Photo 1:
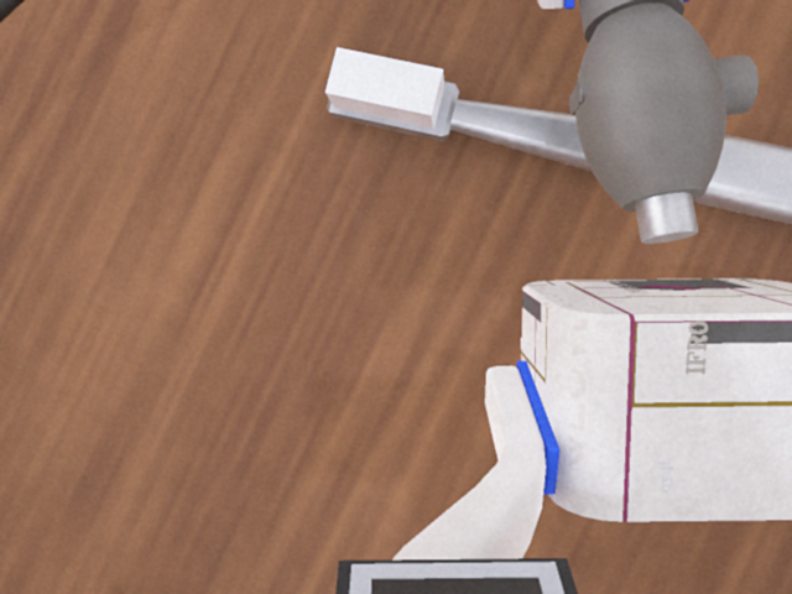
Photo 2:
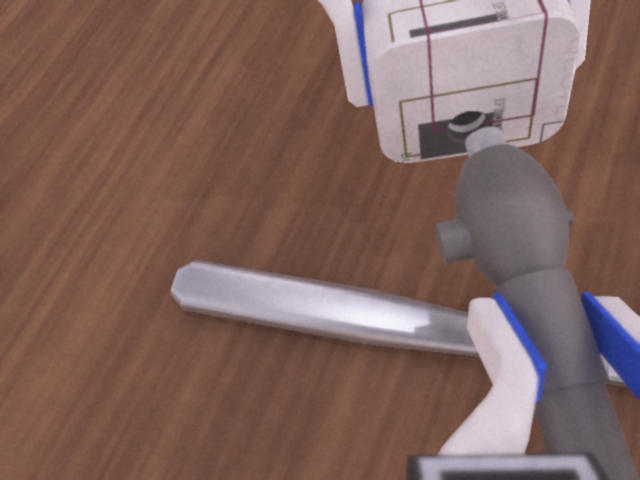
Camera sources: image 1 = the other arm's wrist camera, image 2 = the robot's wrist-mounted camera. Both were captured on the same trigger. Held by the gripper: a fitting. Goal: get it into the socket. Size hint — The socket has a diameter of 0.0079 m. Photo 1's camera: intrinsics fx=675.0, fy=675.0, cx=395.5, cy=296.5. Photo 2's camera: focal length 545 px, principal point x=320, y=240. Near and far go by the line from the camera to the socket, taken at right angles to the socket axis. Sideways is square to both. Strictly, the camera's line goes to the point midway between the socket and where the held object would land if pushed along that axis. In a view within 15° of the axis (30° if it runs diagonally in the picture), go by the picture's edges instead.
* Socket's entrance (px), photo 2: x=468, y=127
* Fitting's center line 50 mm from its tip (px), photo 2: x=572, y=408
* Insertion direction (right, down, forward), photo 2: [-0.01, -0.80, 0.60]
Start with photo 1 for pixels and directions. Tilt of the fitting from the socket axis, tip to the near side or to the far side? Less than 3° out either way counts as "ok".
Near side
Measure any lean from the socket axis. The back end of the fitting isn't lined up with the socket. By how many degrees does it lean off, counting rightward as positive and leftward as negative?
-11.3°
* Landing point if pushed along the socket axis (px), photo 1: x=666, y=289
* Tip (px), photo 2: x=482, y=137
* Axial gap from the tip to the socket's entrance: 7 mm
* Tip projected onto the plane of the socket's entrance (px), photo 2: x=476, y=113
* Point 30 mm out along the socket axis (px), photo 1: x=679, y=54
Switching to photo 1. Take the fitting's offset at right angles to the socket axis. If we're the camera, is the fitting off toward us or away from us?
toward us
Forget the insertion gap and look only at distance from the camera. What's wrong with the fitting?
Too close to the camera.
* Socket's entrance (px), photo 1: x=668, y=286
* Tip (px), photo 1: x=669, y=237
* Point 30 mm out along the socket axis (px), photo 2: x=498, y=247
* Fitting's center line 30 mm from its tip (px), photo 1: x=632, y=19
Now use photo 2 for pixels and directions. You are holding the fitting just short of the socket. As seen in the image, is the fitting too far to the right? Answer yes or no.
Yes
